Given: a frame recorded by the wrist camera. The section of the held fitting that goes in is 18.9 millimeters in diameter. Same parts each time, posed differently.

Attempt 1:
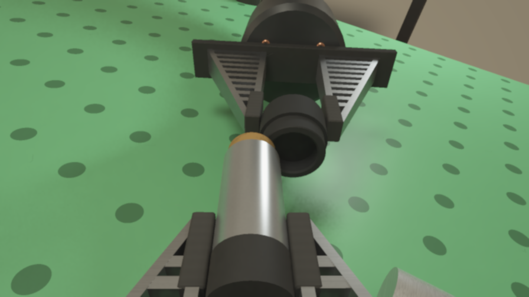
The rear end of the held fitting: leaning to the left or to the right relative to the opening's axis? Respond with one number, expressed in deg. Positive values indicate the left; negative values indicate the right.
-5
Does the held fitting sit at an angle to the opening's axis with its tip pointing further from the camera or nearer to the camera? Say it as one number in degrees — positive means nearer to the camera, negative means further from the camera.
-1
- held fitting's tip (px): [251, 151]
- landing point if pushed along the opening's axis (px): [252, 148]
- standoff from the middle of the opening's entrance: 1.5 mm

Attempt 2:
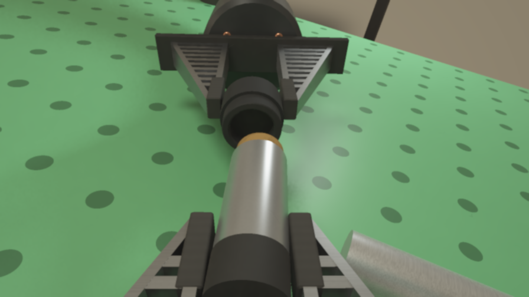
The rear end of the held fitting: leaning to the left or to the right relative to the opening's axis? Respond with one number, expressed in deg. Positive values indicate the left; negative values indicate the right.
+4
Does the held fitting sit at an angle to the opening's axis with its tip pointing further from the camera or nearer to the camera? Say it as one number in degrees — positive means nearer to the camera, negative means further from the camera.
0
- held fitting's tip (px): [260, 151]
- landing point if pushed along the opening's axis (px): [259, 131]
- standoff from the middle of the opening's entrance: 15.1 mm

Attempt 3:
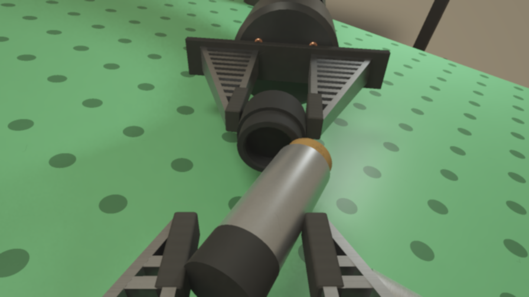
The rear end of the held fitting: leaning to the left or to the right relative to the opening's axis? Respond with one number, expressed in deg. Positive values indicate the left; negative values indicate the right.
+21
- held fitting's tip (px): [309, 158]
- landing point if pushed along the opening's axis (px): [309, 153]
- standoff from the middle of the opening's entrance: 3.3 mm

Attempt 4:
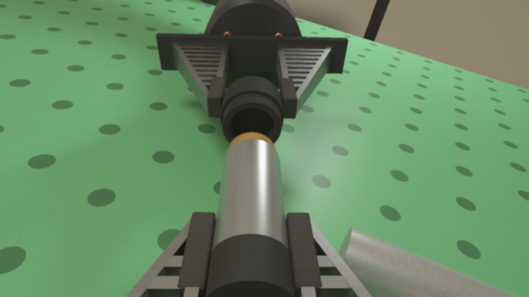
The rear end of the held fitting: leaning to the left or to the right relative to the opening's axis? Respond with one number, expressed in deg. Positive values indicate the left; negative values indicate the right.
0
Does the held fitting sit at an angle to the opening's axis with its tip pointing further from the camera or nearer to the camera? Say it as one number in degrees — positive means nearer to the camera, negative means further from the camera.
0
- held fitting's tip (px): [251, 151]
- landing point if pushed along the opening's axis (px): [252, 128]
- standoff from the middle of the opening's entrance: 16.9 mm

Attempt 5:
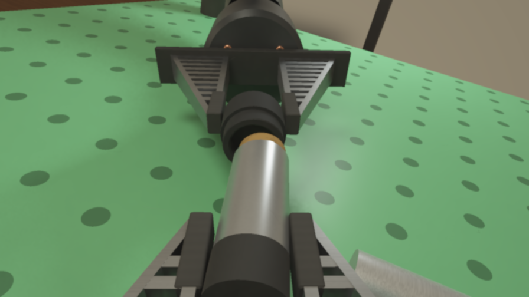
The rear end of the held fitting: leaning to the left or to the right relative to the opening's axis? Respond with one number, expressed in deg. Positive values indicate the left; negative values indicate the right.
+5
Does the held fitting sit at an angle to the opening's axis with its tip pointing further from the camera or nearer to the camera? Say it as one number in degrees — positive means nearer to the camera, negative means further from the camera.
+1
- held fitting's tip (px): [262, 151]
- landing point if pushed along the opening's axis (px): [261, 141]
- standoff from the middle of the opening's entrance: 7.7 mm
